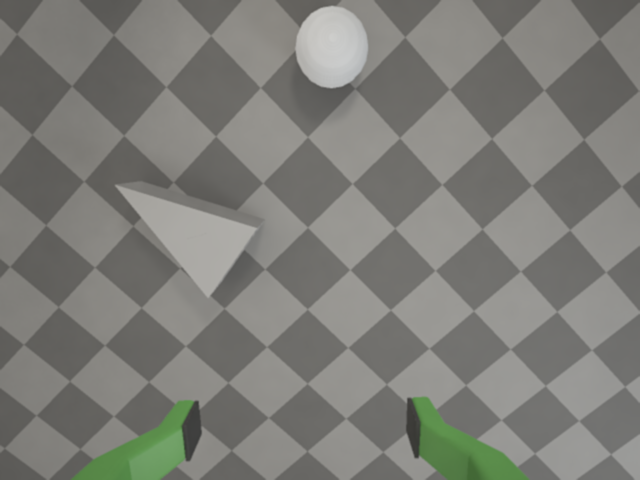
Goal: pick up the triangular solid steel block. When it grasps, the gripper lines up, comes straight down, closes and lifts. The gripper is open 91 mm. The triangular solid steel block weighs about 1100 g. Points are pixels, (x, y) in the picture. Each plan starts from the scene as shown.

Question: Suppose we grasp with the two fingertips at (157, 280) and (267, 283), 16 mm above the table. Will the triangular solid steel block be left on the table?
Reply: Yes

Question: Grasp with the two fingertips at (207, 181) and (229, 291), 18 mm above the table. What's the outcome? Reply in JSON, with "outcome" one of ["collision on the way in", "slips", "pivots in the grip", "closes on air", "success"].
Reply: {"outcome": "slips"}
